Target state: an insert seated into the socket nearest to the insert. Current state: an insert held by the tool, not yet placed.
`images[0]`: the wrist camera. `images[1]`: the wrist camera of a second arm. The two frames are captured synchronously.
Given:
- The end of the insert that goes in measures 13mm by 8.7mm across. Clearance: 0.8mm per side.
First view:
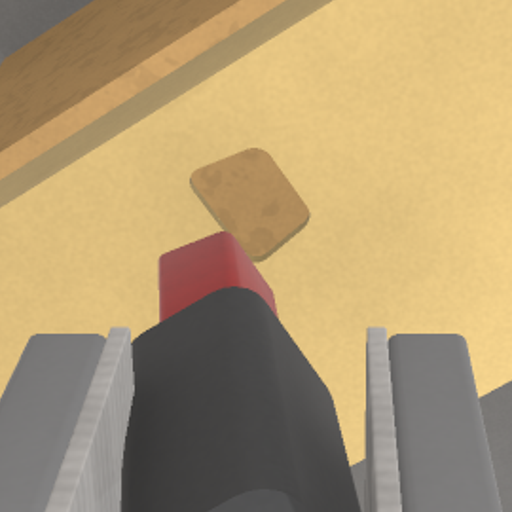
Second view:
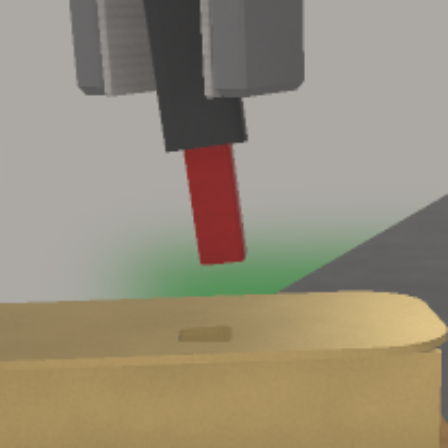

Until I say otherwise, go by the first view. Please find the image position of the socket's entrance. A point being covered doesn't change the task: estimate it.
(253, 202)
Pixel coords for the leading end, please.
(219, 280)
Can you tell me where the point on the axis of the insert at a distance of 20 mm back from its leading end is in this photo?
(230, 377)
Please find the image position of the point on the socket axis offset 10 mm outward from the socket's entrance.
(250, 239)
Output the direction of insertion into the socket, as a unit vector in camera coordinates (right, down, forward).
[-0.04, -0.43, 0.90]
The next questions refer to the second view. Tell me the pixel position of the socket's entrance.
(205, 334)
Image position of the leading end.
(224, 260)
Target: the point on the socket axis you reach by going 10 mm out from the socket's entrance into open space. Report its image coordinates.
(202, 284)
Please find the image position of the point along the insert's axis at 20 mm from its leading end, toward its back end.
(209, 154)
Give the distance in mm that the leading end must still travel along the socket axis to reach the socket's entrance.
14.4 mm
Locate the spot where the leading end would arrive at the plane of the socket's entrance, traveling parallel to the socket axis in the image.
(227, 333)
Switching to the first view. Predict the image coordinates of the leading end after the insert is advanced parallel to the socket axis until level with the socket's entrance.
(225, 223)
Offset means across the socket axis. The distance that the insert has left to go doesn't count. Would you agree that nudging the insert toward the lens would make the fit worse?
No
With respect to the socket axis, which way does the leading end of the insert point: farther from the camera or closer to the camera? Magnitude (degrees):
1° farther
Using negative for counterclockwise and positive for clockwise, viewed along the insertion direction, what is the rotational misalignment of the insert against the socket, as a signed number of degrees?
+2°
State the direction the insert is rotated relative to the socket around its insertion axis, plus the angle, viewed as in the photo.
clockwise, 2°
